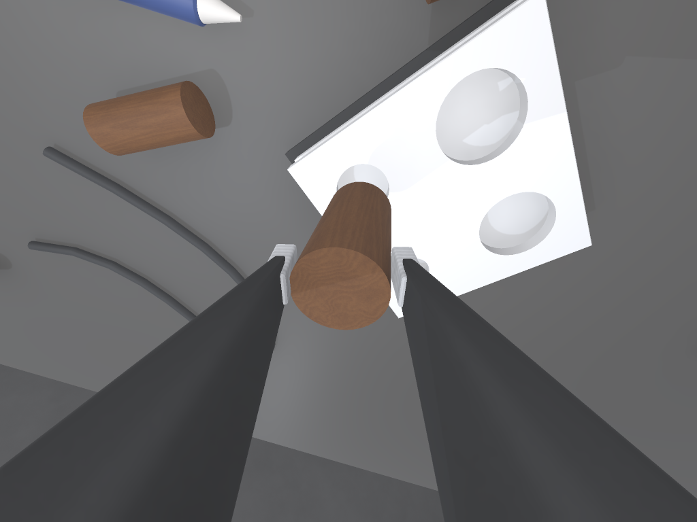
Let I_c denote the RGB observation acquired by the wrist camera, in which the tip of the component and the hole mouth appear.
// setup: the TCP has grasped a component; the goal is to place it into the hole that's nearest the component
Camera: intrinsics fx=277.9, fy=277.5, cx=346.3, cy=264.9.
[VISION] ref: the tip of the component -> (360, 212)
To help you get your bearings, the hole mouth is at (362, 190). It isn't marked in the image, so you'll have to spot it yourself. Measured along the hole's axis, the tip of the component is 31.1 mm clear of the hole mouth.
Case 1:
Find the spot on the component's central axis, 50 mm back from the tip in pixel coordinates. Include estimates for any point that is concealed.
(340, 286)
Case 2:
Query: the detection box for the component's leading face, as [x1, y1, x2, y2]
[329, 181, 391, 240]
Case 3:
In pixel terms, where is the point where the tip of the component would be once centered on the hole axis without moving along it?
(361, 218)
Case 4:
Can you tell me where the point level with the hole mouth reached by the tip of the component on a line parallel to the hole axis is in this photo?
(361, 185)
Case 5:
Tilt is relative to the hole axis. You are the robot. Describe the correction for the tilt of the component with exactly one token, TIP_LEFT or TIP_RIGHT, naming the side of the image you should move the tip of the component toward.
TIP_LEFT
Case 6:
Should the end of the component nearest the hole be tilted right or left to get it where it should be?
left
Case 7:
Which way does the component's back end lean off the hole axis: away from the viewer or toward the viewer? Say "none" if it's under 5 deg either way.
none
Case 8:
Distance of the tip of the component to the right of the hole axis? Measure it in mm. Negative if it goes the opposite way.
-0.7
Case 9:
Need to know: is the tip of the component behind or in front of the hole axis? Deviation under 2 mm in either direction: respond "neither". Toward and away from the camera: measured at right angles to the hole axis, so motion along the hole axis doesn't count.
in front
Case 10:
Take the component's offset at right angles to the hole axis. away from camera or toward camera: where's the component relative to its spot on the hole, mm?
toward camera, 2.5 mm
